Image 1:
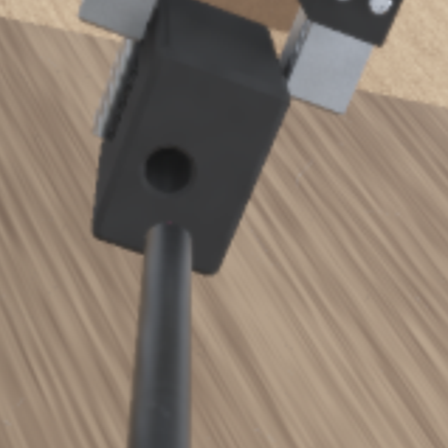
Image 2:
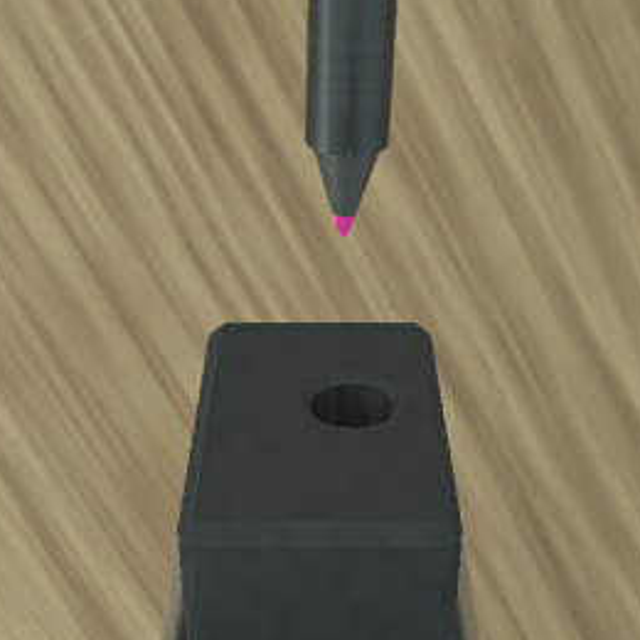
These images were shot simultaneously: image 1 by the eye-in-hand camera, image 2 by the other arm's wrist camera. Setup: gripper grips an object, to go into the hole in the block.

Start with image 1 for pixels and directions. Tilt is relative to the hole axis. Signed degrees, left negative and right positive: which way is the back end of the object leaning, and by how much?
-2°
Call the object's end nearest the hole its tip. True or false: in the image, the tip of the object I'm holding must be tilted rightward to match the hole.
False
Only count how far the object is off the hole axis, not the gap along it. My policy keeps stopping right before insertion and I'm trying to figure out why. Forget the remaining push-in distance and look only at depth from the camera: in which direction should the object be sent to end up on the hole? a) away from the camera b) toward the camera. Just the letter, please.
b
